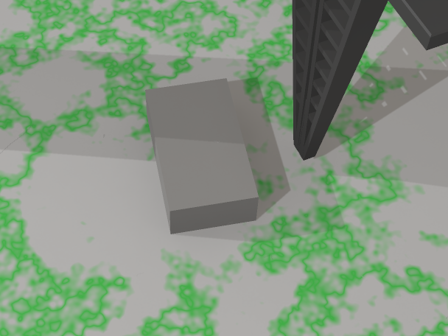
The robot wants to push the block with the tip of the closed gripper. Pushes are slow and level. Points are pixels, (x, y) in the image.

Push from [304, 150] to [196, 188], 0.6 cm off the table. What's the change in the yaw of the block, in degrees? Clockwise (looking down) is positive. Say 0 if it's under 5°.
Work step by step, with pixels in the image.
In the image, it goes mostly left.
The center of mass is at [199, 153].
The push's line passes below the center of mass.
Pushing left, below the center of mass, turns it clockwise.
Answer: 33
